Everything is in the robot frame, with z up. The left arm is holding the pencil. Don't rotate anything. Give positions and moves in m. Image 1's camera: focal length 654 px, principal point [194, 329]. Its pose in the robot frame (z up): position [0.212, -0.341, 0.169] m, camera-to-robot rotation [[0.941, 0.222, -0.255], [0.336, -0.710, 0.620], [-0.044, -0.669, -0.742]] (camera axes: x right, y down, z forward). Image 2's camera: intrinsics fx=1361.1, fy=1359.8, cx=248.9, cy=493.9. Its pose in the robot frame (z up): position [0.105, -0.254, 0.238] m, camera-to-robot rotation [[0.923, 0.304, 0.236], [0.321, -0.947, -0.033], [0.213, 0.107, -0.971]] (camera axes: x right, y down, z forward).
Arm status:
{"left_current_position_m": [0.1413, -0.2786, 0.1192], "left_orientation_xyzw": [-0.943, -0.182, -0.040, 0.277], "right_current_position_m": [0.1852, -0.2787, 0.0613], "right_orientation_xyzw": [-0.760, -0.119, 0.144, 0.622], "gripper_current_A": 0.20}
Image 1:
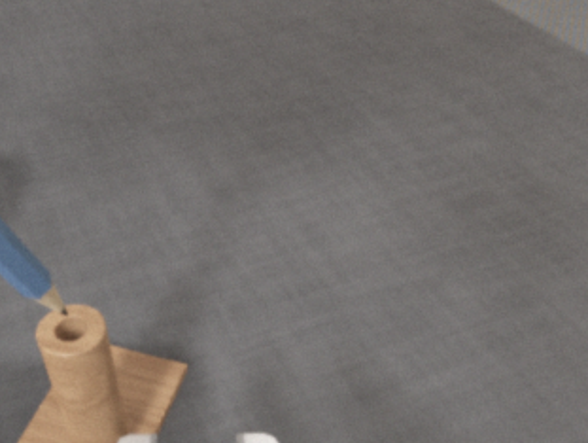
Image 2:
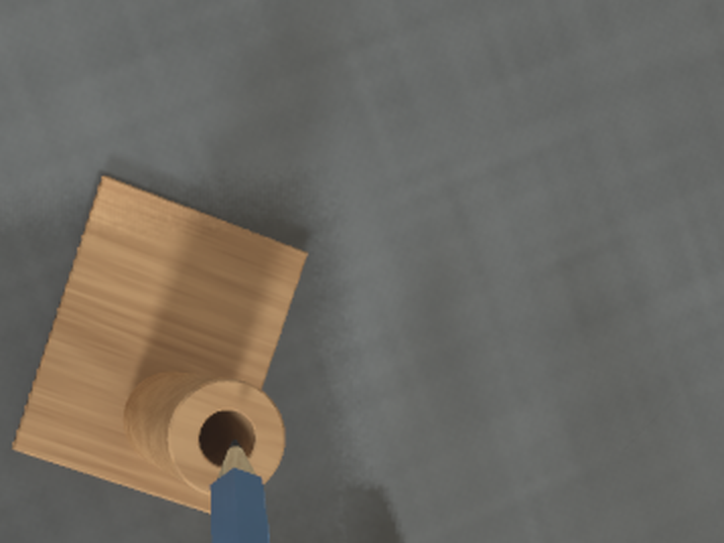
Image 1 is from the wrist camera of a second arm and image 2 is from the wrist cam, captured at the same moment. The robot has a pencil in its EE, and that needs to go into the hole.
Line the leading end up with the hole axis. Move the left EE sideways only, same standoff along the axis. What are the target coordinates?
[0.1413, -0.2785, 0.1192]
